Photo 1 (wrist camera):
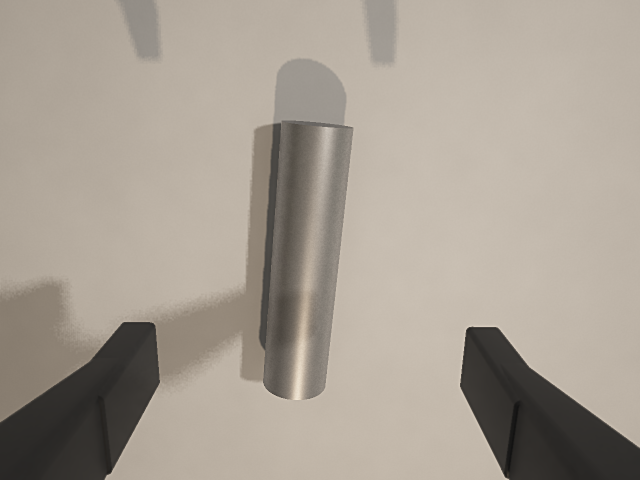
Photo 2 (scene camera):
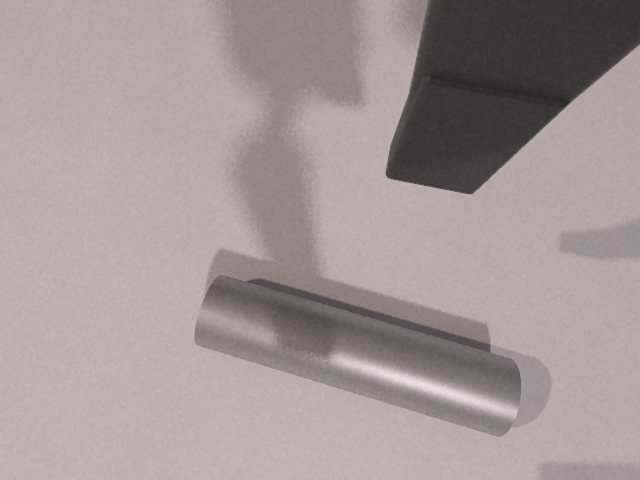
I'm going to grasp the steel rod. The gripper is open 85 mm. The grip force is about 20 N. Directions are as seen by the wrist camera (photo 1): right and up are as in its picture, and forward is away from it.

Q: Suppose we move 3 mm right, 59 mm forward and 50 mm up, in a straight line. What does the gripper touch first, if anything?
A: Nothing

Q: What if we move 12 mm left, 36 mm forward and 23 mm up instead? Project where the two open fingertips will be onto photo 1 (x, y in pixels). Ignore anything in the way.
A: [158, 265] and [399, 268]

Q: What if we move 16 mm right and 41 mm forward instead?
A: [238, 328] and [474, 331]

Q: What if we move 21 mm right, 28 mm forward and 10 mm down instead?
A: [248, 365] and [502, 368]

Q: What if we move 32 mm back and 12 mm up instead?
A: [111, 331] and [503, 337]
